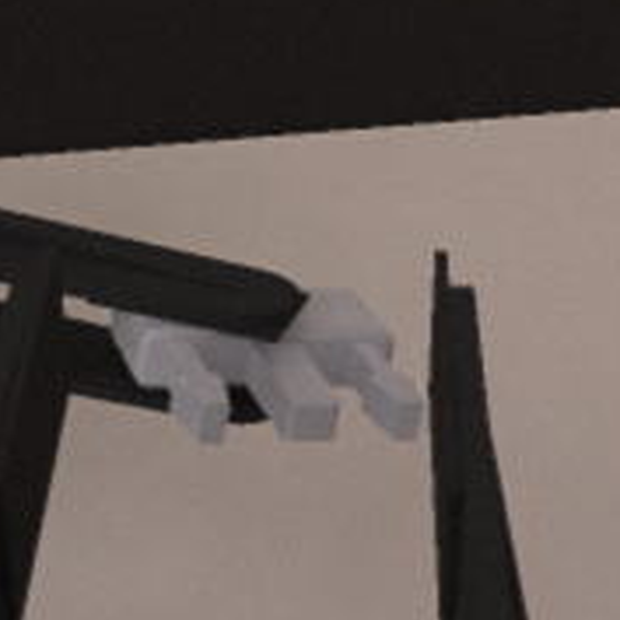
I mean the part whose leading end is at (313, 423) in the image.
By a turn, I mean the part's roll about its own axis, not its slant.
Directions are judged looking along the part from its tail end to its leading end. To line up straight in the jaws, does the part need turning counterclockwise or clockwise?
Clockwise
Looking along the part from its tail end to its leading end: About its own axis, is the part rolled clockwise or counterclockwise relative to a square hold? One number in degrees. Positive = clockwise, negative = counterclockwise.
-5
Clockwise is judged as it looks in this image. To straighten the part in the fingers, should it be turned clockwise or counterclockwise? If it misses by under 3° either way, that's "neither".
Counterclockwise
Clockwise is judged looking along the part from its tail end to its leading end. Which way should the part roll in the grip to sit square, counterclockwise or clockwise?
Clockwise
